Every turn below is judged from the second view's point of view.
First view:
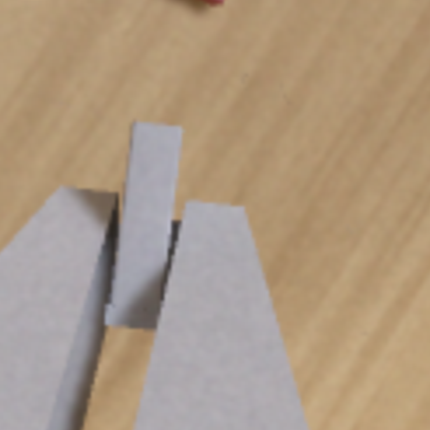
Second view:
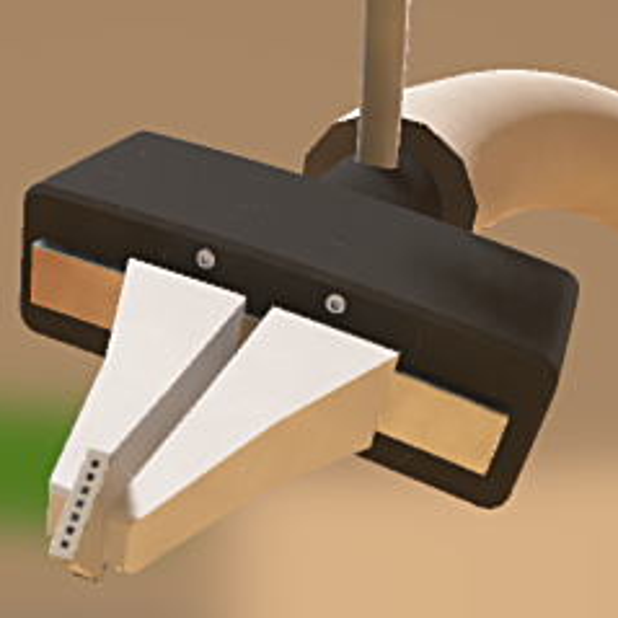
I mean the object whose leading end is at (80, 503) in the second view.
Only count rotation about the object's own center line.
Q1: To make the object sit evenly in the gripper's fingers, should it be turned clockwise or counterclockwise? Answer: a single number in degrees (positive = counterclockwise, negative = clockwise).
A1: -5

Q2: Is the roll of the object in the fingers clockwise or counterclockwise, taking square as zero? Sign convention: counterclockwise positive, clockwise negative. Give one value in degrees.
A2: 5
